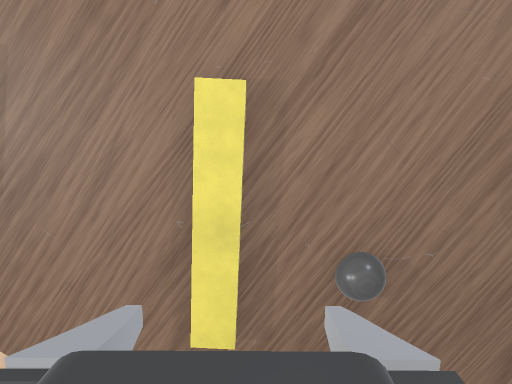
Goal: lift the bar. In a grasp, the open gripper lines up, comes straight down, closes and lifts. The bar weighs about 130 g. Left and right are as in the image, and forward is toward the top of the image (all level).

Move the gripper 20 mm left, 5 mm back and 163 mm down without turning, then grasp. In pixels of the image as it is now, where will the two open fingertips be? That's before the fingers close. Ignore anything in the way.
(180, 218) and (266, 219)

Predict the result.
It's held firmly, and lifts cleanly.
